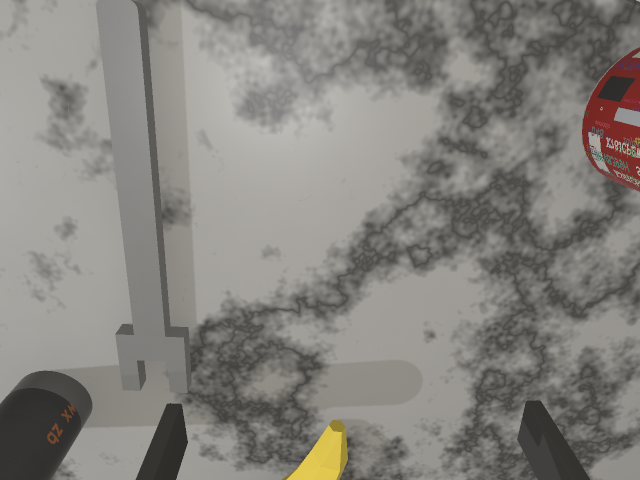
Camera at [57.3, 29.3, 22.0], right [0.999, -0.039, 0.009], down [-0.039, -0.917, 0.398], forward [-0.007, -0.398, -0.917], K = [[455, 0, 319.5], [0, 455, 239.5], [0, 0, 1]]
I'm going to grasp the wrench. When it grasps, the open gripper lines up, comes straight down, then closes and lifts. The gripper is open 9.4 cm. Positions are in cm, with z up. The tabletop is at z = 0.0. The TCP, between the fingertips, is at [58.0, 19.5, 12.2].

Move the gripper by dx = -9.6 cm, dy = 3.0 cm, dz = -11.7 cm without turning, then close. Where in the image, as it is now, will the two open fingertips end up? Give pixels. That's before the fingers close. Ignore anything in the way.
[44, 200] and [235, 199]

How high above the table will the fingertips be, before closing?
0.6 cm

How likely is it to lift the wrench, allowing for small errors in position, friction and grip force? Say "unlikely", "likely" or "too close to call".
likely

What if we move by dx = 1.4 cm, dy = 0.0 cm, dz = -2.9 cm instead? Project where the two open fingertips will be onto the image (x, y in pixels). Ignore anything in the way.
[250, 354] and [527, 352]

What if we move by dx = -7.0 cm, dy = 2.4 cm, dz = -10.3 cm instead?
[86, 220] and [286, 219]
